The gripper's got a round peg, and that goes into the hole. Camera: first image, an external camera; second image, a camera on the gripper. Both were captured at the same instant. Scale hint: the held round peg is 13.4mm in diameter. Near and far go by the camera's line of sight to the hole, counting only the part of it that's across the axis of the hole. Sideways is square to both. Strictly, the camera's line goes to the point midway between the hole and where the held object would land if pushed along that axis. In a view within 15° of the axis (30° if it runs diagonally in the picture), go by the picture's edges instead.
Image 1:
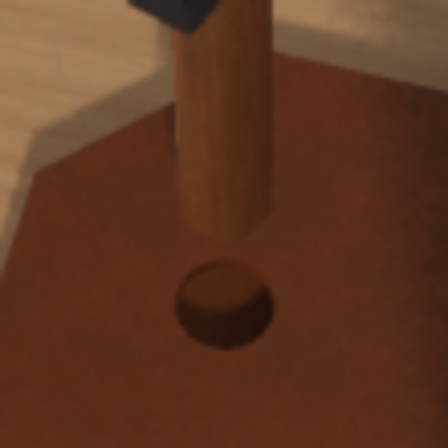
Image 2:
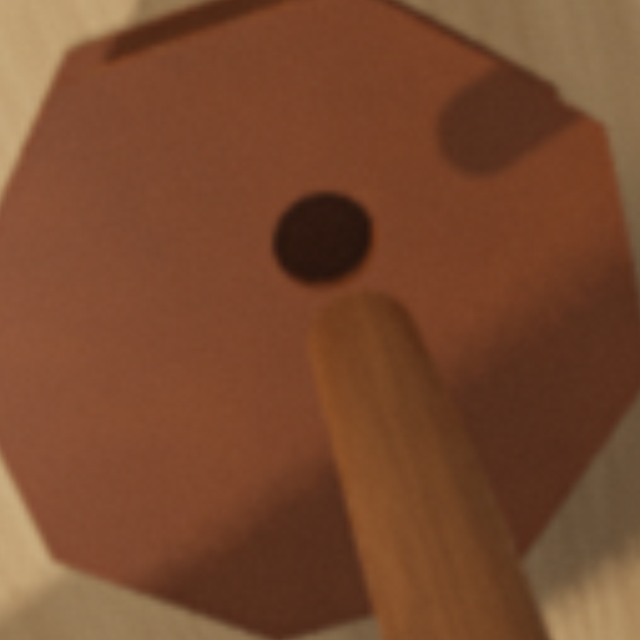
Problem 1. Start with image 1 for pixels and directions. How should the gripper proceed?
It's lined up and straight, so push it straight in.
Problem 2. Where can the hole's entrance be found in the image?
[225, 304]
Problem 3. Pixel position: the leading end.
[225, 204]
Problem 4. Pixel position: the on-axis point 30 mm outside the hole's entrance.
[223, 212]
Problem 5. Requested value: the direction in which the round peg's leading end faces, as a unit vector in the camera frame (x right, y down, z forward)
[0.02, 0.39, 0.92]
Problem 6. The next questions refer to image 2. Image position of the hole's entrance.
[324, 241]
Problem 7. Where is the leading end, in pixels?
[361, 336]
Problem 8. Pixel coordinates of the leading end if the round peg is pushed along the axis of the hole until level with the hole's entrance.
[325, 242]
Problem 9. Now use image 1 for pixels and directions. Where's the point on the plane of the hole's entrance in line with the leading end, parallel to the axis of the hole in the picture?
[226, 303]
